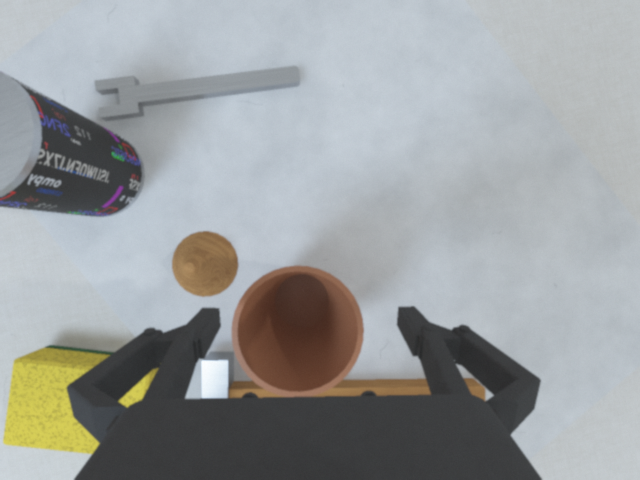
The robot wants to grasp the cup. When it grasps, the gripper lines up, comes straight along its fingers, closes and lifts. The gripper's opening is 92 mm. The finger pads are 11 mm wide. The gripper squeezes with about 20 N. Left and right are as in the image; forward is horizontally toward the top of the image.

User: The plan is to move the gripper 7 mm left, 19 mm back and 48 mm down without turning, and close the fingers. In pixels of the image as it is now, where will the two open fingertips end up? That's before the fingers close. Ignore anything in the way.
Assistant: [229, 328] and [366, 327]

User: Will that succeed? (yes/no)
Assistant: yes

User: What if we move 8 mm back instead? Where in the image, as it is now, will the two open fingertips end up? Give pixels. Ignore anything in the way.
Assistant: [220, 331] and [397, 329]

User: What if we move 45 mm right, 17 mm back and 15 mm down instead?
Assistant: [307, 339] and [466, 337]

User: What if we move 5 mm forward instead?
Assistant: [220, 307] and [397, 305]

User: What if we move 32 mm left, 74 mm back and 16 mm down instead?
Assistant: [170, 441] and [333, 438]
